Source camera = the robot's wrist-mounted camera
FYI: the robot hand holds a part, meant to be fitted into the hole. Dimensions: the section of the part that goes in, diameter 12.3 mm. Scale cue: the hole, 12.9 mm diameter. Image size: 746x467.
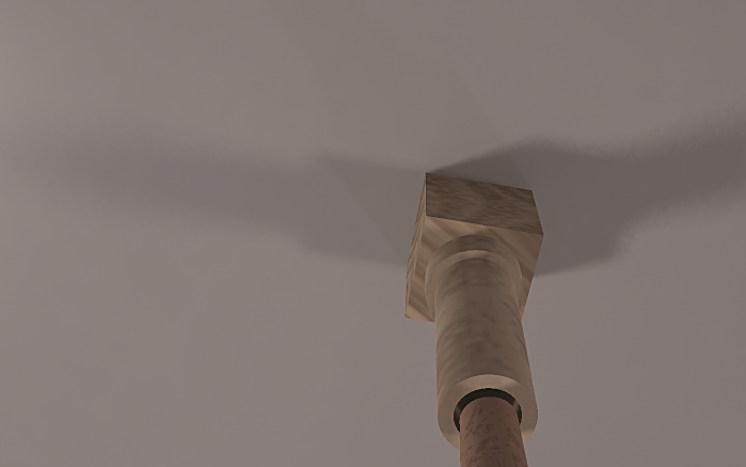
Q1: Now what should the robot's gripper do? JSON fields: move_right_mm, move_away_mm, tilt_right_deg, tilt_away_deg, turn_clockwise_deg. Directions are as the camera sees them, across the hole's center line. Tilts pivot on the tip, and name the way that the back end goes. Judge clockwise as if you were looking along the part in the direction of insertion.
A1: {"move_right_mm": -0.1, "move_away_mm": 0.2, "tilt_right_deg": 0, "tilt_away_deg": 0, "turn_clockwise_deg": 0}
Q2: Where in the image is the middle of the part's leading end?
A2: (488, 420)
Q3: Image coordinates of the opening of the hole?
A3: (487, 416)
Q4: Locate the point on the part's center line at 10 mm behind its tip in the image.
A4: (492, 457)
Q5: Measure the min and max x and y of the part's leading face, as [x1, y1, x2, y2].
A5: [459, 396, 517, 443]
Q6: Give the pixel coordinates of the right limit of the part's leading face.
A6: (517, 417)
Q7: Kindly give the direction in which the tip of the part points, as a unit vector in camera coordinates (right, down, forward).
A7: [0.00, -0.38, 0.92]
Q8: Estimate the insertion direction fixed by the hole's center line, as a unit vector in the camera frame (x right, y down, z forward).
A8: [0.01, -0.38, 0.93]
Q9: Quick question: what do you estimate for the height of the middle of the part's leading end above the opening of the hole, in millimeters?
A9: 1.5 mm
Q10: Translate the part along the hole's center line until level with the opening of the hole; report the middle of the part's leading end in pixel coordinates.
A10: (488, 415)
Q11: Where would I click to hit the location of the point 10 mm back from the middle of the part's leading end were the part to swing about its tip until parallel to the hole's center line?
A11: (492, 457)
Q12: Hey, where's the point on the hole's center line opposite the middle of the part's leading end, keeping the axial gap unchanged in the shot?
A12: (488, 421)
